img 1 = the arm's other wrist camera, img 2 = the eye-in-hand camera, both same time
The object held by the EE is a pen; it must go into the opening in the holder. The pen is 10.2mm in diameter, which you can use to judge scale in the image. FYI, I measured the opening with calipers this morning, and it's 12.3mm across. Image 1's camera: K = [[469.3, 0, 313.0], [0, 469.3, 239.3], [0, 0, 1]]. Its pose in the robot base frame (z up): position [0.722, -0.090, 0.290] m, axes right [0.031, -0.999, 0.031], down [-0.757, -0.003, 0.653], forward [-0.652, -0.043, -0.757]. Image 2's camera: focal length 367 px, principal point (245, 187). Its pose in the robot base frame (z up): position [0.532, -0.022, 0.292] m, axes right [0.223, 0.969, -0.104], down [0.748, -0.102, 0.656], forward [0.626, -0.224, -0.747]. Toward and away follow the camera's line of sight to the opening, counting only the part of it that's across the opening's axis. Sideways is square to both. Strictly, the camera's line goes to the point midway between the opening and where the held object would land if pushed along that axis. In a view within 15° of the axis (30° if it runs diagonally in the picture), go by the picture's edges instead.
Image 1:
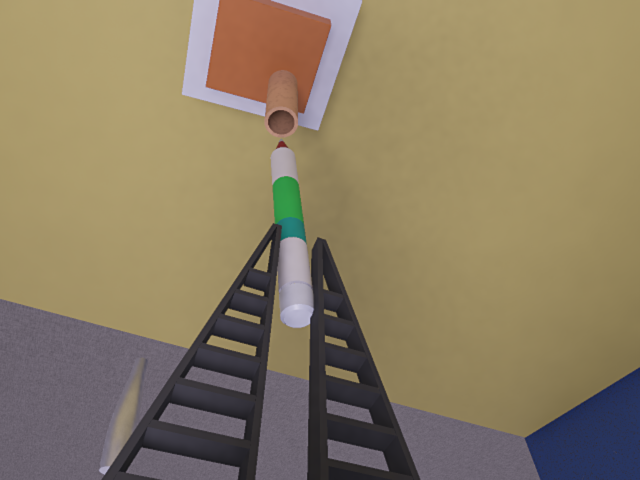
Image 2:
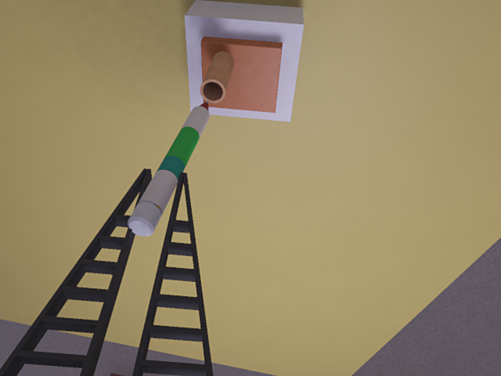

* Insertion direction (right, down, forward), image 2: [0.10, -0.66, 0.75]

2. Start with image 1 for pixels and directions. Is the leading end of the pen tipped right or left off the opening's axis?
Left
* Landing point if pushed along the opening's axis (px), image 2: (211, 90)
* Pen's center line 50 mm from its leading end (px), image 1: (288, 210)
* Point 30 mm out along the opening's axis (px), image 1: (279, 156)
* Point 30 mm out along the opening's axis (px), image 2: (203, 117)

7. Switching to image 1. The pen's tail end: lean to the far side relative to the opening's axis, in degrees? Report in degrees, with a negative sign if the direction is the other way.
1
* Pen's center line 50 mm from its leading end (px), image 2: (180, 152)
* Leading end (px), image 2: (207, 101)
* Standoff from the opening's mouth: 14 mm
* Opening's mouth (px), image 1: (281, 122)

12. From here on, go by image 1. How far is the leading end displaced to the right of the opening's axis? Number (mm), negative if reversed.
0
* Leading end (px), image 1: (281, 139)

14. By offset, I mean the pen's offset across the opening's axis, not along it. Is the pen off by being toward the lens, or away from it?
Away from the lens, 1 mm.

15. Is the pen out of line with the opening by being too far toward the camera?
No
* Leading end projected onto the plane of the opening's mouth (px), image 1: (281, 124)
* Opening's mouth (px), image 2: (212, 91)
